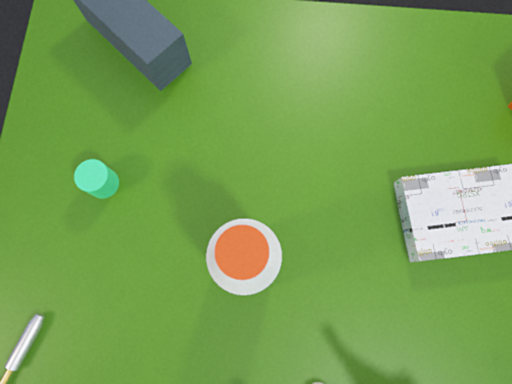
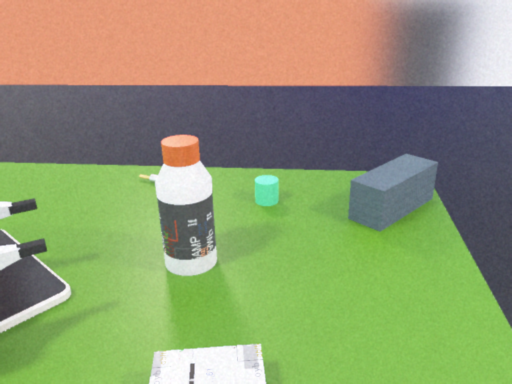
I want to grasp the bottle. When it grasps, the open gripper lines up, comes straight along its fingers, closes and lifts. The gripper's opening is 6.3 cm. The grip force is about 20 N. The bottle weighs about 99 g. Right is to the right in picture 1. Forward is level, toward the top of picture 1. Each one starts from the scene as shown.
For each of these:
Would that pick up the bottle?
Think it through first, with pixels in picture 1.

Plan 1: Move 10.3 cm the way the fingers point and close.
Open fingertips: [197, 293] and [286, 240]
Their height above the table: 6.5 cm
Way in: clear.
The fingers overlap it by 1.8 cm from their tips.
Width at the pads: 4.2 cm
Once gripped, the pads press on it about 15° from head-on.
Weight: about 99 g
Center of mass: [245, 258]
The pads can hold that.
Answer: Yes

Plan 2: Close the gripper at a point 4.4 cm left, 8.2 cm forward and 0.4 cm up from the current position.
Open fingertips: [209, 305] and [300, 251]
Their height above the table: 6.9 cm
Way in: clear.
The fingers overlap it by 0.8 cm from their tips.
They meet a corner or a slope.
That's too steep for friction to hold.
Answer: No
